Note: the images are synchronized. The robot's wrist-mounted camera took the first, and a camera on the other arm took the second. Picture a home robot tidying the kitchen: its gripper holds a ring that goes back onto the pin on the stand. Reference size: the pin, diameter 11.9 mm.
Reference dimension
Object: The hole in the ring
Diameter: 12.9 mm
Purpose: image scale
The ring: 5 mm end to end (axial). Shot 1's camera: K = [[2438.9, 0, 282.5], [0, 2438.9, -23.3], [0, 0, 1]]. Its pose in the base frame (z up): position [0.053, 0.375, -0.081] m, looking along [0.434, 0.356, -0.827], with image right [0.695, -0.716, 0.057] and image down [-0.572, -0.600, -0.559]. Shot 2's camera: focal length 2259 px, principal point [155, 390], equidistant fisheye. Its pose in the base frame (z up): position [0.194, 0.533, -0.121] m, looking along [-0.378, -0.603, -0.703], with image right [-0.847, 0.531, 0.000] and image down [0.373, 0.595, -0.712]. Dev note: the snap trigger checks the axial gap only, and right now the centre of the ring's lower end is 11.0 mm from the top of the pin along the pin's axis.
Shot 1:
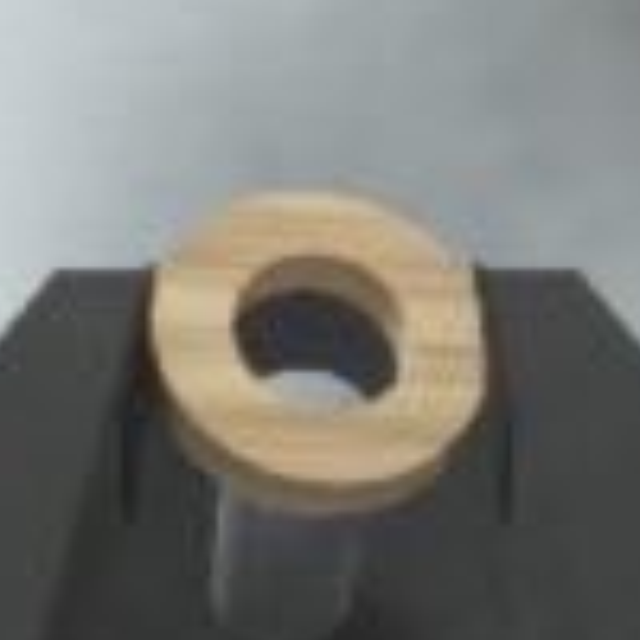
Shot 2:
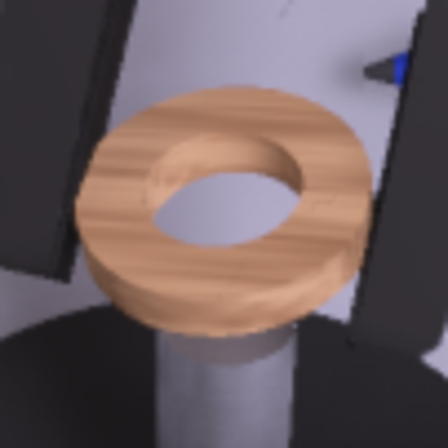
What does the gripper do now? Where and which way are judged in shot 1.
Tilt the ring's top 5 degrees left and 8 degrees closer to the camera, pivoting on its bottom. Move the ring 0.11 cm closer to the camera. Then guide it straight on.
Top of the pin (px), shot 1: [304, 442]
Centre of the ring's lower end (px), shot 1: [310, 365]
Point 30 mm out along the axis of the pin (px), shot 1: [333, 256]
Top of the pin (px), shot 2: [226, 317]
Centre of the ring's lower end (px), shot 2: [229, 228]
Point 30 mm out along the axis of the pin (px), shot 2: [234, 27]
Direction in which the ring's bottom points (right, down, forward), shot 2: [0.13, 0.64, 0.76]
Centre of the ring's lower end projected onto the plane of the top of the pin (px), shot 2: [226, 326]
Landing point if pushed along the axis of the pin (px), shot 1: [301, 427]
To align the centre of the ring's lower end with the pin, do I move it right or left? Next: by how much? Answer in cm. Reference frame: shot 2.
0.00 cm
